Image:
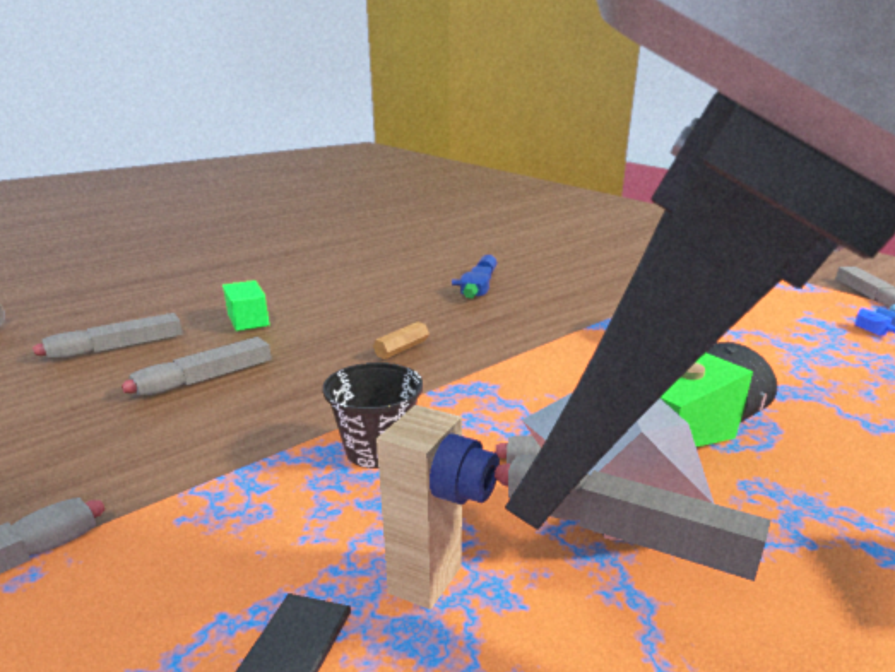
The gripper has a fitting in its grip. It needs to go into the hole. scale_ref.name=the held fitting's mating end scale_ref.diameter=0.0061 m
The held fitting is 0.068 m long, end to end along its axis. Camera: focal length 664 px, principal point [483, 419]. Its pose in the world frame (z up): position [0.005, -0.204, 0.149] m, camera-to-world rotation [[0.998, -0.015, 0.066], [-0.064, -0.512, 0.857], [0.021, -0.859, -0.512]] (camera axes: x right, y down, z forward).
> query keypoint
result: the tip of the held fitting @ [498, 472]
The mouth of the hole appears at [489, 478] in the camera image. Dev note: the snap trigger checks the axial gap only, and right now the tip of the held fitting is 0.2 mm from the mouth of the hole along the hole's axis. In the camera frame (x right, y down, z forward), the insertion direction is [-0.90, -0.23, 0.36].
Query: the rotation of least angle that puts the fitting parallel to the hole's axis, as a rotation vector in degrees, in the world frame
[1, 1, 2]
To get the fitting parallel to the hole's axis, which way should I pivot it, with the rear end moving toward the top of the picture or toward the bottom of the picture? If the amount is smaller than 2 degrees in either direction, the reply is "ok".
ok
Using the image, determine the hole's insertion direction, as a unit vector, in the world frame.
[-0.88, 0.48, 0.00]
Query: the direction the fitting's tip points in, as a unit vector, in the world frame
[-0.86, 0.52, -0.02]
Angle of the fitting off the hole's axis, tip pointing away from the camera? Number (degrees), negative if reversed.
3
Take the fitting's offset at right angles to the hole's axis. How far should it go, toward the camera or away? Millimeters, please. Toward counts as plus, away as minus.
+4.5 mm
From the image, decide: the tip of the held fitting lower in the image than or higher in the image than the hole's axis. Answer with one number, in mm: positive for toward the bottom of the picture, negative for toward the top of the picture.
-2.2
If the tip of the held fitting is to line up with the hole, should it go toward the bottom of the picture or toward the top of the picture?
Down
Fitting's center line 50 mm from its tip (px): [684, 527]
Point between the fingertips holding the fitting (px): [535, 492]
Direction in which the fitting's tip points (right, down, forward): [-0.89, -0.23, 0.40]
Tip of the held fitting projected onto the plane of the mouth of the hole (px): [497, 471]
